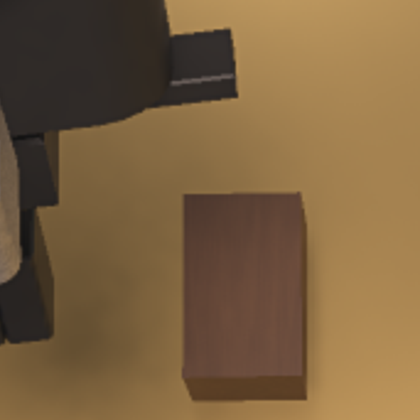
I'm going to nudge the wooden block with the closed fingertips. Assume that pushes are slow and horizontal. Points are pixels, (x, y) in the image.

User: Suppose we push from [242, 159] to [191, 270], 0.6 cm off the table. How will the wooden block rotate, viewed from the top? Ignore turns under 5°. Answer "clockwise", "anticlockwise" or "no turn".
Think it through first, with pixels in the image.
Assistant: In the image, it goes mostly down.
The center of mass is at [246, 298]. Projected to the push's height, it's at [248, 305].
The push's line passes left of the center of mass.
Pushing down, left of the center of mass, turns it counterclockwise.
Answer: anticlockwise
